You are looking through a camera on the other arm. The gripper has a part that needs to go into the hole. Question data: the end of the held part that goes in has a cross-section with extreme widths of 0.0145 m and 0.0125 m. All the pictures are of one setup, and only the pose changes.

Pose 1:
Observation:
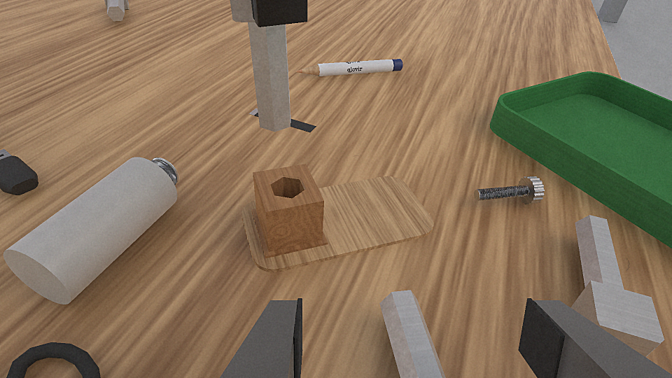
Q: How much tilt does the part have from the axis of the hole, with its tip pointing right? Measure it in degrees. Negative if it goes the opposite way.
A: 2.0

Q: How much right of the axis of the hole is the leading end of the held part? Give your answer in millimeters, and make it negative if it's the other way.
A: -4

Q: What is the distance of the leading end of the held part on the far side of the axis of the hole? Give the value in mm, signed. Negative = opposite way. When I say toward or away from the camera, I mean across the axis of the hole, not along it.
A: 16
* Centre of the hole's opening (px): (287, 186)
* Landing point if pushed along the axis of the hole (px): (277, 163)

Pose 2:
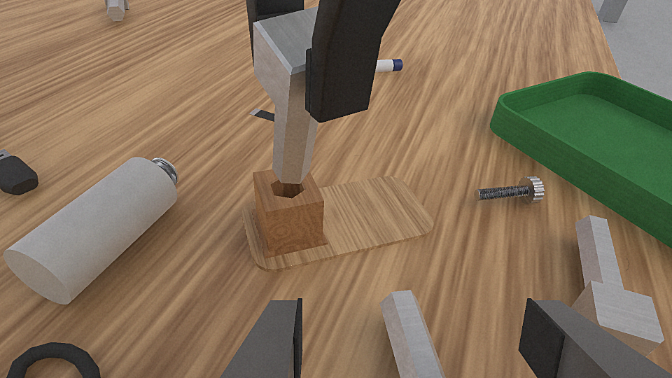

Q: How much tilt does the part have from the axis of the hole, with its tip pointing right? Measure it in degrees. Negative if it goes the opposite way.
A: -4.0

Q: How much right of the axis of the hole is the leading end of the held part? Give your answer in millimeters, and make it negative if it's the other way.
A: 2

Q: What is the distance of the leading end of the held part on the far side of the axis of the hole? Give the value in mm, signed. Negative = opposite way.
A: -6
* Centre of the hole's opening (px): (287, 186)
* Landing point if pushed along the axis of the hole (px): (291, 194)

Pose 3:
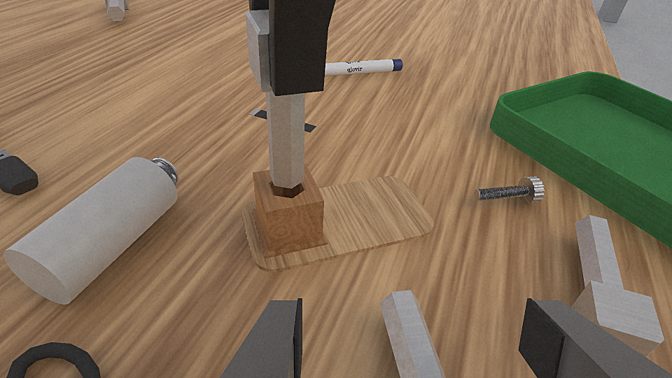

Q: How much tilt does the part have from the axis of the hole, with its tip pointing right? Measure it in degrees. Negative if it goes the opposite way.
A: 0.0

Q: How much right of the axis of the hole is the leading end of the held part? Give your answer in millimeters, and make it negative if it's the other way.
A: 0

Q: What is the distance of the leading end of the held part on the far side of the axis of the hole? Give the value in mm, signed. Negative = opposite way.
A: 0
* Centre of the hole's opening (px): (287, 186)
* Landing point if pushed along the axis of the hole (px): (287, 186)

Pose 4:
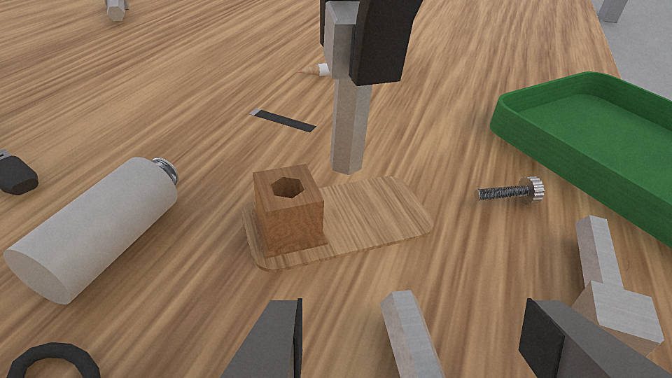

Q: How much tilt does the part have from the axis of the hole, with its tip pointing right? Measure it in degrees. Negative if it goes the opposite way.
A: -0.2

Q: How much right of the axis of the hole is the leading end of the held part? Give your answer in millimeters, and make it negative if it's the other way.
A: 24

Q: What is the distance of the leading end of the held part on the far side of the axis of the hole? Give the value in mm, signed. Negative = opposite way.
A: 8
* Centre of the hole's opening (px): (287, 186)
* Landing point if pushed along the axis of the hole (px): (344, 176)

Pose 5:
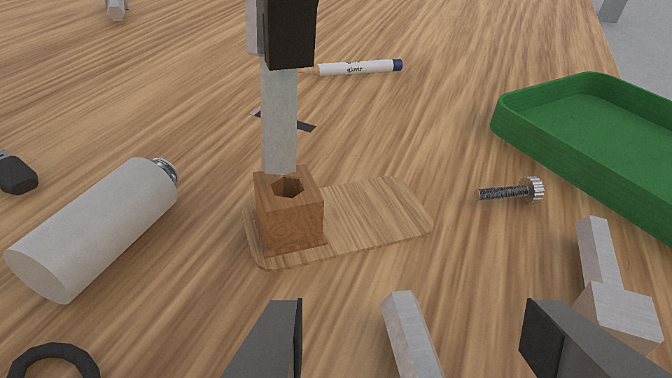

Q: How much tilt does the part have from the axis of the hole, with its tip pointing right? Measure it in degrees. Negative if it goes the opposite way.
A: -1.9

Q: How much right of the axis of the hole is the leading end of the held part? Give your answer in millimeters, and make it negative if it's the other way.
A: -3
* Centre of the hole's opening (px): (287, 186)
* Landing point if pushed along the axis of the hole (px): (279, 185)

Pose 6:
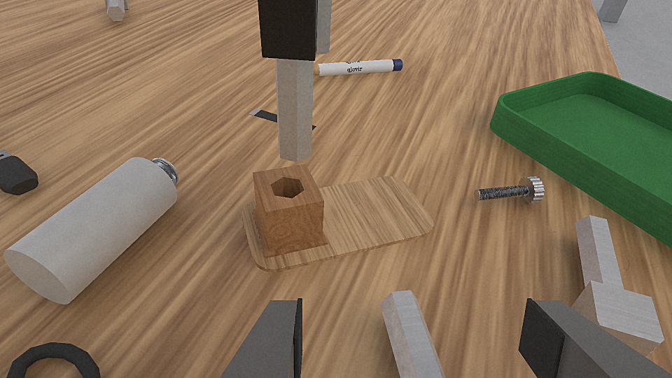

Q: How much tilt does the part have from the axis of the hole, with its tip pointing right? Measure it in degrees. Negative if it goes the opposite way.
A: 0.0

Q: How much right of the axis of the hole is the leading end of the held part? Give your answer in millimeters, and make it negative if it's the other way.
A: 3

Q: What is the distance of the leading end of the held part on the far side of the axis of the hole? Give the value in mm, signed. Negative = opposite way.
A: 4
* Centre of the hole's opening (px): (287, 186)
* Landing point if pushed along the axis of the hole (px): (295, 180)

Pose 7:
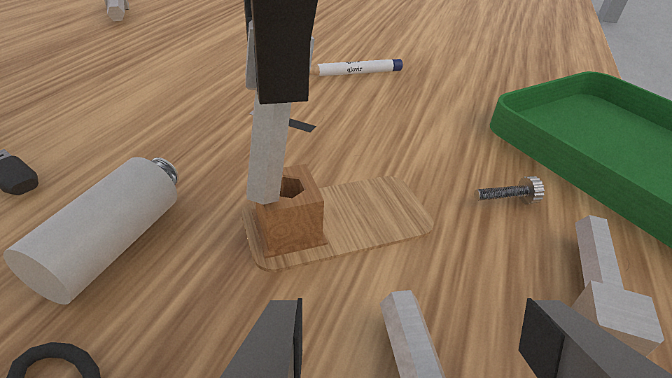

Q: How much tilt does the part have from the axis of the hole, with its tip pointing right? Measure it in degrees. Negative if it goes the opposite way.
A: -8.7

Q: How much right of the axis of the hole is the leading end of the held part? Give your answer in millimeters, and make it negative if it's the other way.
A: -10

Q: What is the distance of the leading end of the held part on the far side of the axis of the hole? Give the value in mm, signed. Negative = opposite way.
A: -8
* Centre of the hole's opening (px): (287, 186)
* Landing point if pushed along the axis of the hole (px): (262, 199)

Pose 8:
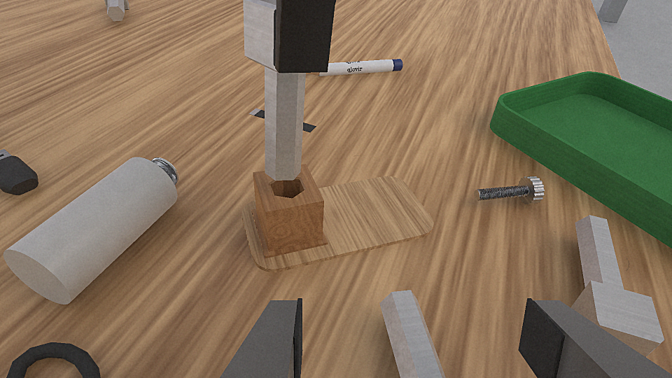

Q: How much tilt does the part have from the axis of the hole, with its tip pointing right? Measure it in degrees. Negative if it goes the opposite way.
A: -2.8

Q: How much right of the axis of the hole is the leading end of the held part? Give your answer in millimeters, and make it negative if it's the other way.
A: -2

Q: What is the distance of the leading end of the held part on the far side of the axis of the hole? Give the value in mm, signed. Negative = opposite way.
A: -1
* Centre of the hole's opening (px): (287, 186)
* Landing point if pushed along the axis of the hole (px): (283, 188)
